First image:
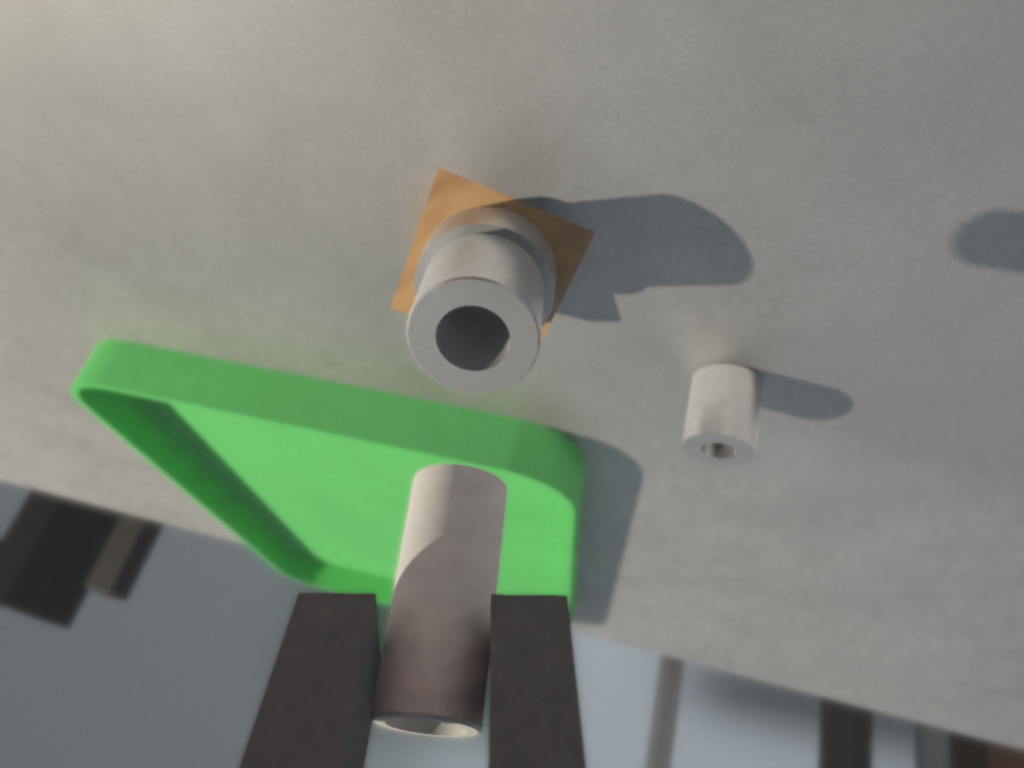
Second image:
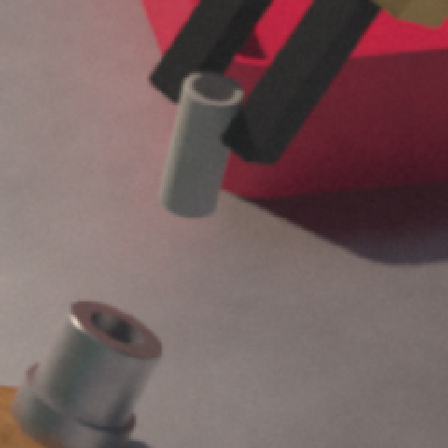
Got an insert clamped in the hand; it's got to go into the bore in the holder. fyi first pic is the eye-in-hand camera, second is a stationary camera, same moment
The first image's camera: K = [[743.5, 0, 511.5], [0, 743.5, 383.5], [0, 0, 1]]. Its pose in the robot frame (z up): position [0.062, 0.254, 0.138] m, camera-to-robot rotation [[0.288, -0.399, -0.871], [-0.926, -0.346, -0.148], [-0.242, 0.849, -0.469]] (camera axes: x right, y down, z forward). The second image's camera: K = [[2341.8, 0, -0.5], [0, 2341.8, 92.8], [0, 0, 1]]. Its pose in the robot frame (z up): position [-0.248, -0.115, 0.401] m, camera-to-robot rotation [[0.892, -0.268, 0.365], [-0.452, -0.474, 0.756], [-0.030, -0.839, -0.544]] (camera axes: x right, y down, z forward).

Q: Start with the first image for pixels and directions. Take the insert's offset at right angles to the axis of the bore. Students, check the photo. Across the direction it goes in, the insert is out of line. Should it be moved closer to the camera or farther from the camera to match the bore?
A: Closer
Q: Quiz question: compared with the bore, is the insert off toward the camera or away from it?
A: Away from it
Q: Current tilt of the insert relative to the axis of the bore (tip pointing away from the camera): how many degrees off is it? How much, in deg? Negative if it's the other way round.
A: -22
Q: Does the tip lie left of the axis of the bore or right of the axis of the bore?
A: Right
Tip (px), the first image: [460, 486]
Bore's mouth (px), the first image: [472, 339]
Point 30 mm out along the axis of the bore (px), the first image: [448, 446]
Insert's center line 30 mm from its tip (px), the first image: [426, 726]
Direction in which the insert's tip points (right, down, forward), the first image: [0.09, -0.82, 0.56]
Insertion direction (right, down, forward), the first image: [0.07, -0.55, 0.83]
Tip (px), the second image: [187, 199]
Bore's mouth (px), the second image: [116, 328]
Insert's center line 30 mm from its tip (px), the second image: [214, 88]
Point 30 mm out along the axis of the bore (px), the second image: [174, 214]
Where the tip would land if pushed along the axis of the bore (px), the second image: [118, 335]
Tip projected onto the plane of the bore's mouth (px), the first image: [486, 352]
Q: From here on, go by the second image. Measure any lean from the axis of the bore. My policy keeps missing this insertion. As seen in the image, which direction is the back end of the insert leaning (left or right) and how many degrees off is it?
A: Left, 11 degrees
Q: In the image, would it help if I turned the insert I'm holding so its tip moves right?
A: No
